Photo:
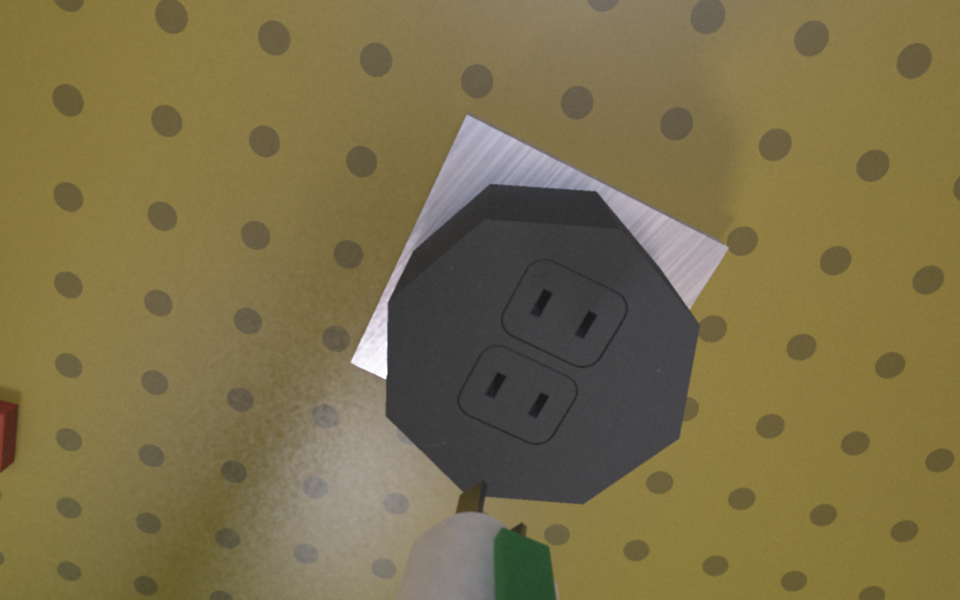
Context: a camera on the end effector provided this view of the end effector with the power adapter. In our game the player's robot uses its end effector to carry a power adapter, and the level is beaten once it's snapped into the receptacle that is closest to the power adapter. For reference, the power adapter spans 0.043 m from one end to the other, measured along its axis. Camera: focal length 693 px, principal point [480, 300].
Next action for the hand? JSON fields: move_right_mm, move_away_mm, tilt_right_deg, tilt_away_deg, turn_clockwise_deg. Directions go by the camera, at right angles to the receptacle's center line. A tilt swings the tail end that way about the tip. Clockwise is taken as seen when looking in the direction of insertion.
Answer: {"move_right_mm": 5.3, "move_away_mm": -4.2, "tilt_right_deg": 4, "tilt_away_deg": 0, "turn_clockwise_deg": -23}
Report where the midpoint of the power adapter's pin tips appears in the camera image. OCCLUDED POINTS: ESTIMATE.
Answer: [493, 509]
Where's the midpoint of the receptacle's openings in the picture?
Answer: [517, 396]
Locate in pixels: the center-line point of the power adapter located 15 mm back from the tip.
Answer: [486, 559]
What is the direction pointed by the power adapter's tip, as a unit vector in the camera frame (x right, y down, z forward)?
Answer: [0.11, -0.34, 0.93]
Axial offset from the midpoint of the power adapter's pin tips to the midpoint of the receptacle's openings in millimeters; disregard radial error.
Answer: 43 mm
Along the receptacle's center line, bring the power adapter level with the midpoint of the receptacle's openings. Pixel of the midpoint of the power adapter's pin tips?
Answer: [497, 410]
